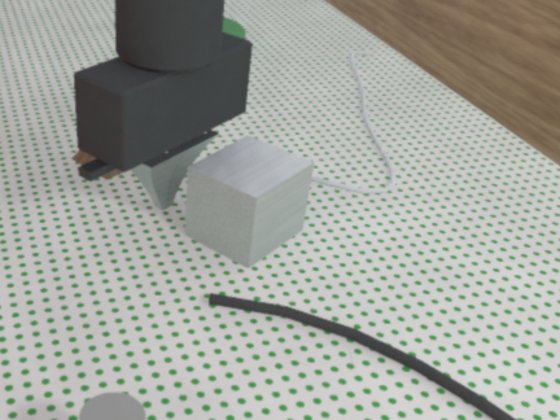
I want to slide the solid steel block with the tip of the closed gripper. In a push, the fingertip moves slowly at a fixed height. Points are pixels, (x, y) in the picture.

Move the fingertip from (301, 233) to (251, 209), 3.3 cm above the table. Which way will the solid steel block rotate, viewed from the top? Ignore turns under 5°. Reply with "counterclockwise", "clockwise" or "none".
clockwise

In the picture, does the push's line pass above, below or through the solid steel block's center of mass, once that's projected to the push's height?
Below it
